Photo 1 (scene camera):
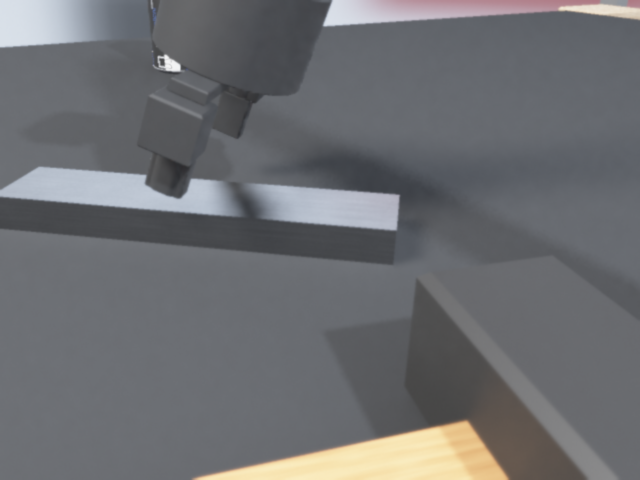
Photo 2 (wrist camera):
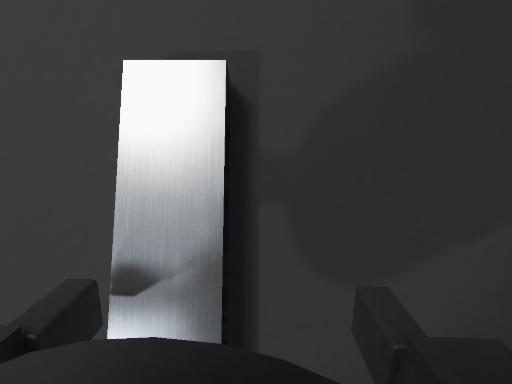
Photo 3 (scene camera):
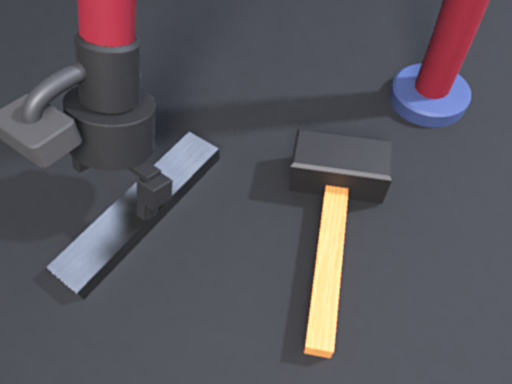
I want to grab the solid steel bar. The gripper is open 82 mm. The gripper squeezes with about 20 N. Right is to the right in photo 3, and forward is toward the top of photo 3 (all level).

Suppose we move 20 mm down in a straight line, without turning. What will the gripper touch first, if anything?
The solid steel bar
